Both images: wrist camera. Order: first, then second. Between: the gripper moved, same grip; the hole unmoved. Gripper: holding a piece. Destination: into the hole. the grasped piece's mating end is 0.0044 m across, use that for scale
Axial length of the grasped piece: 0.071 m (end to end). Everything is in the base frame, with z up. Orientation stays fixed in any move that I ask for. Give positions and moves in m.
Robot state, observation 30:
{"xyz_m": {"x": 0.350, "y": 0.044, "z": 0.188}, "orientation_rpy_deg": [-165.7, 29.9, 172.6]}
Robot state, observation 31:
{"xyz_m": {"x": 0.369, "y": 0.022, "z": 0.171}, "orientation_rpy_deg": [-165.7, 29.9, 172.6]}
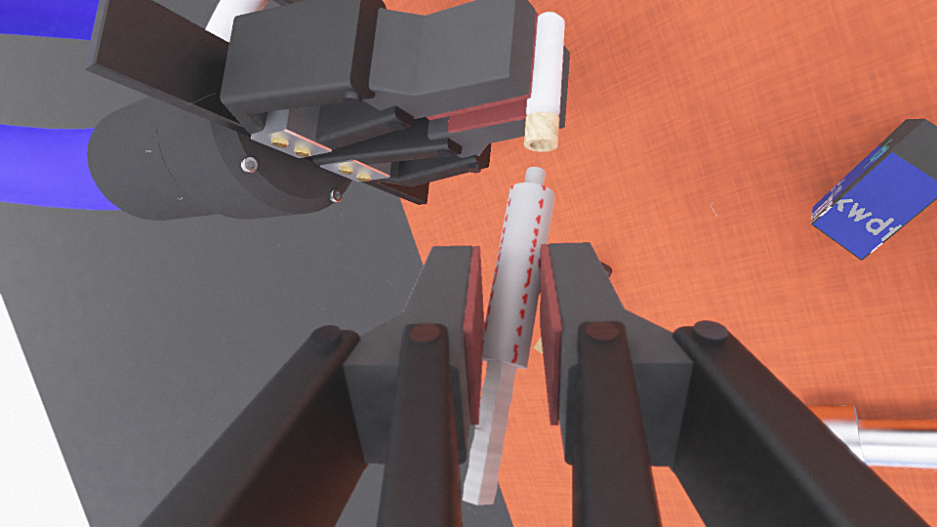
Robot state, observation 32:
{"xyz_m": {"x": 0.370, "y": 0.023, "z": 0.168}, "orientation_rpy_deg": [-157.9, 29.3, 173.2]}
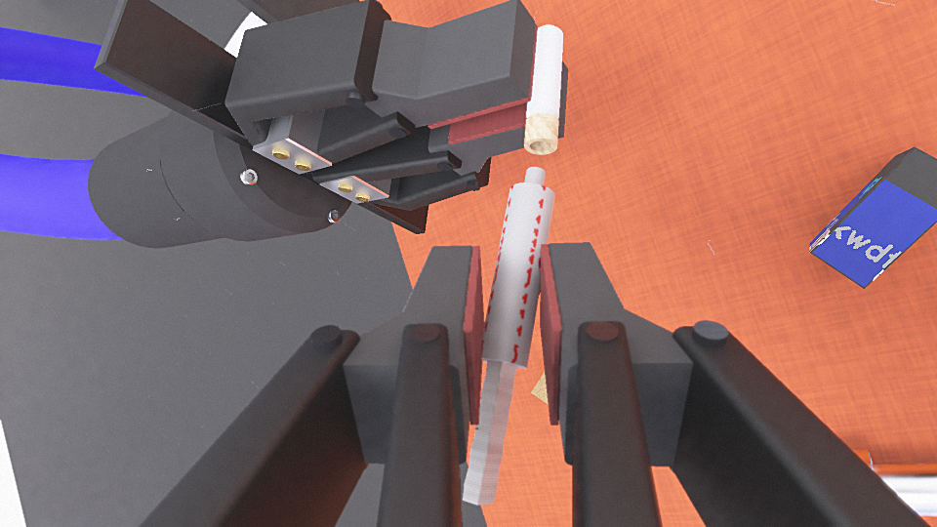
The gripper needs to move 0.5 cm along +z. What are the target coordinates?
{"x": 0.370, "y": 0.023, "z": 0.173}
